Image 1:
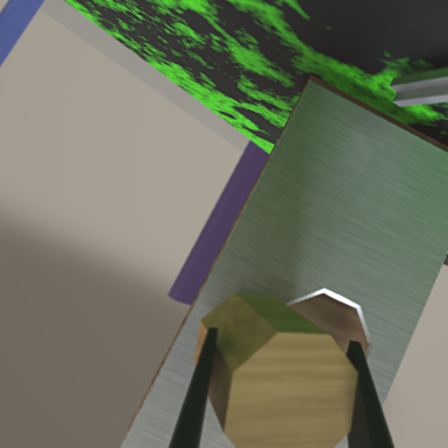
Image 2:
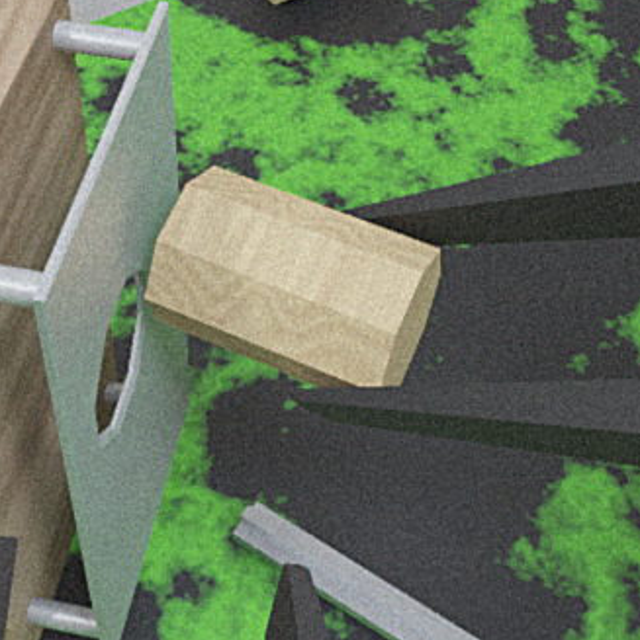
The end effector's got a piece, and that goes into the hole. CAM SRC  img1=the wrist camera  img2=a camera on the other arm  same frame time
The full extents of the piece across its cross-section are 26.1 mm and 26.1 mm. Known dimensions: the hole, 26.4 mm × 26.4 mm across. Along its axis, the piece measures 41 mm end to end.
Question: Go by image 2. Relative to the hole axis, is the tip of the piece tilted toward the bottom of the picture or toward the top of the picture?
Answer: Up
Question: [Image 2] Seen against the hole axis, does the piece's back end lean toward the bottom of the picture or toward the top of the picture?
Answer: Down
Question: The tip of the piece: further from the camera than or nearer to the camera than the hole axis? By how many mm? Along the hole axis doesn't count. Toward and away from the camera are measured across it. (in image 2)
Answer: Further, 5.8 mm
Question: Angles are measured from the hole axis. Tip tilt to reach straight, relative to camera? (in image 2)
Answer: 8° toward the camera.
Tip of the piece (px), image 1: (246, 342)
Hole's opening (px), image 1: (321, 343)
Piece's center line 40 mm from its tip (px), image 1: (292, 399)
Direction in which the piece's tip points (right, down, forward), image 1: [-0.39, 0.04, 0.92]
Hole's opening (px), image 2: (122, 356)
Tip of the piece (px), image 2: (185, 243)
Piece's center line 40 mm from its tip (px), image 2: (402, 328)
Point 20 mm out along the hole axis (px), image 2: (240, 377)
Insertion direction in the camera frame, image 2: [-0.98, -0.15, 0.13]
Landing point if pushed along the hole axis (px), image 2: (152, 237)
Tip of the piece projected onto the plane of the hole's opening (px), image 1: (246, 338)
